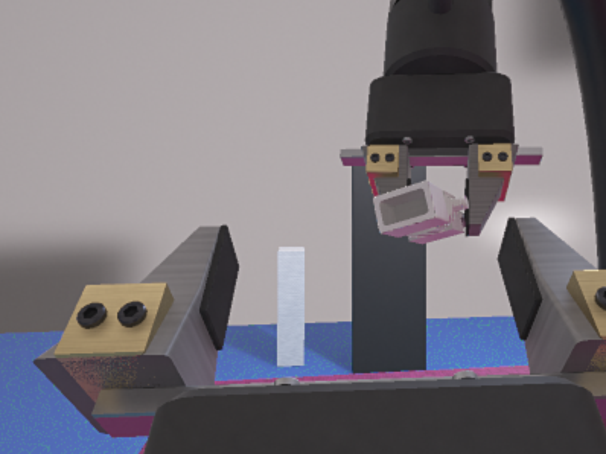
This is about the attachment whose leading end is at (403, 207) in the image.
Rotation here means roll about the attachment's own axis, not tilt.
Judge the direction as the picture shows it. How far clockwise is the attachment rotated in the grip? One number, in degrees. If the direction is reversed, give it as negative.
-14.2
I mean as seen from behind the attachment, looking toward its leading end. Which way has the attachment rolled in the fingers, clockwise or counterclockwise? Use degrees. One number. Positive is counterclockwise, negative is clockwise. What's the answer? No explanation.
-14.2
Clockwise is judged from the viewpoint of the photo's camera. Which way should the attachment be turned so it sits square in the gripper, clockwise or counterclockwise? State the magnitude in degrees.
Clockwise, 14.2 degrees
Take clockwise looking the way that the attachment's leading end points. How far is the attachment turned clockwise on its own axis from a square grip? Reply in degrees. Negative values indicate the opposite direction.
14.2
